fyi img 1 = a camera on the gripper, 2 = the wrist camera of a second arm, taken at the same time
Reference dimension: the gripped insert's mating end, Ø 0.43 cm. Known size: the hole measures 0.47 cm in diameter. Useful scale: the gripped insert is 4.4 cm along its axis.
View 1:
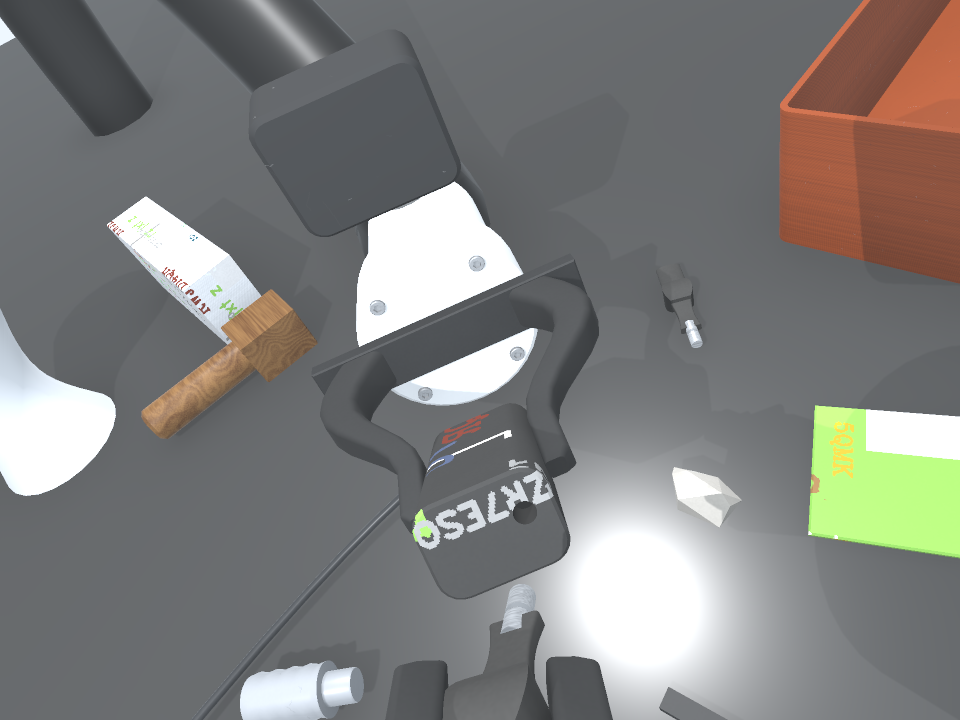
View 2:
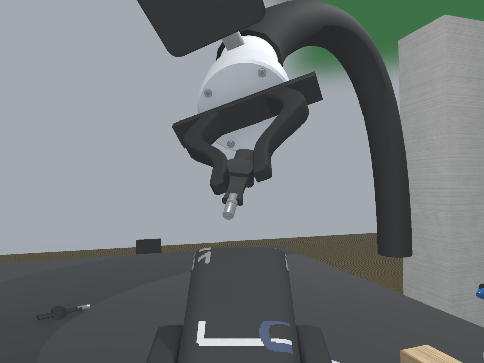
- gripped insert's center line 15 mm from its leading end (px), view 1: [511, 656]
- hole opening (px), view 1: [524, 512]
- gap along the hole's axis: 25.0 mm
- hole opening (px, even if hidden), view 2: [214, 265]
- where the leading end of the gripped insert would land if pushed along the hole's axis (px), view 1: [515, 531]
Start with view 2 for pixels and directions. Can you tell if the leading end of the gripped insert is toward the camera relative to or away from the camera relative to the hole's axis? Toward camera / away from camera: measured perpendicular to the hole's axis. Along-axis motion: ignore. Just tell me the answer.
away
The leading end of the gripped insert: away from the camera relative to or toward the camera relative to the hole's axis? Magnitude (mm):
2.5 mm away
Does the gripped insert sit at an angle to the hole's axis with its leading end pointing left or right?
left
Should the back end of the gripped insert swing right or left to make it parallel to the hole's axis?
left
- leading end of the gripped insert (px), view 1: [522, 595]
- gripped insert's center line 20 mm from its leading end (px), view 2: [237, 183]
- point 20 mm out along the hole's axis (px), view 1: [532, 558]
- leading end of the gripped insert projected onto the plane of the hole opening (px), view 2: [225, 270]
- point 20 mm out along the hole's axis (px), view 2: [218, 219]
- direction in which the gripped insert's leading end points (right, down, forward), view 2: [-0.16, 0.59, -0.79]
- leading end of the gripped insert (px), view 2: [228, 215]
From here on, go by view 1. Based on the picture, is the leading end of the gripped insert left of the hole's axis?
yes
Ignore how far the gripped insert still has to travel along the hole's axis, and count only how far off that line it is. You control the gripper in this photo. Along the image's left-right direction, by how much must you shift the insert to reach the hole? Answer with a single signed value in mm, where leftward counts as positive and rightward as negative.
-2.3 mm
